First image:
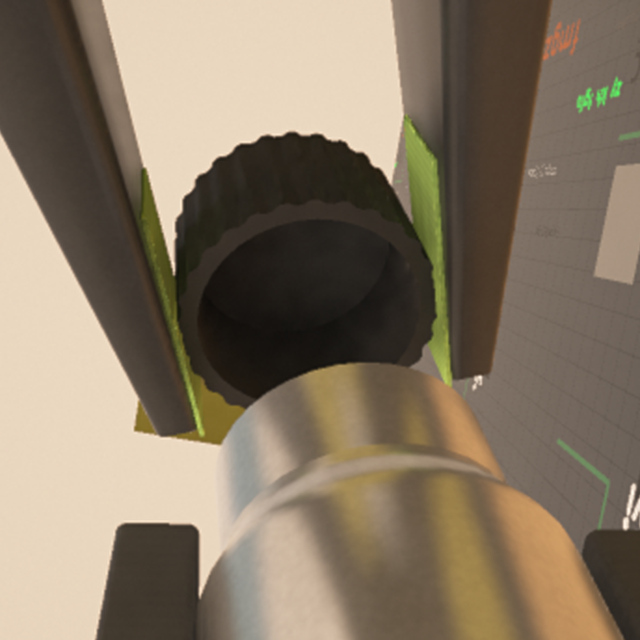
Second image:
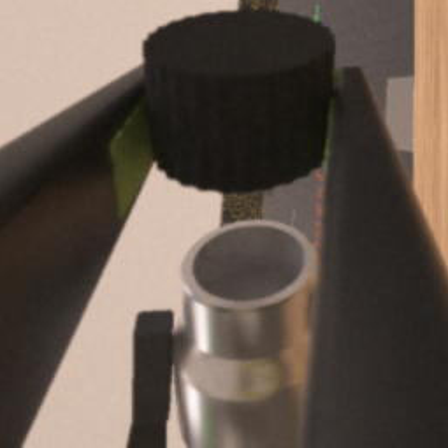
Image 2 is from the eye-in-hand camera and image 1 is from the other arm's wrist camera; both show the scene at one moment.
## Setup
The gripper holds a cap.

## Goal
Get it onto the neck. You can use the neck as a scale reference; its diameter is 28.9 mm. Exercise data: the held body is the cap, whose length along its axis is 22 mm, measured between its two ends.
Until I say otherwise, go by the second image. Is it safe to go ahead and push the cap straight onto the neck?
Yes. It's lined up and straight, so slide it straight on.
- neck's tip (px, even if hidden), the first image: (348, 468)
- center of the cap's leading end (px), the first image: (309, 319)
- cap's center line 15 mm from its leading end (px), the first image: (294, 262)
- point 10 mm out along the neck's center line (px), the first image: (333, 408)
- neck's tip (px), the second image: (249, 260)
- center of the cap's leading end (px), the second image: (245, 142)
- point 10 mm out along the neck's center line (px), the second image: (248, 220)
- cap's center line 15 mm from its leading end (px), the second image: (242, 72)
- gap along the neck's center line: 28.5 mm
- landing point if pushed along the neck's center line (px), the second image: (249, 260)
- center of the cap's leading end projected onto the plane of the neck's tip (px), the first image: (348, 467)
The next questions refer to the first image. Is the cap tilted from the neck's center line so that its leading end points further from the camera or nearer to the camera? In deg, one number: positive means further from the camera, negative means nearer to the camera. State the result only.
0
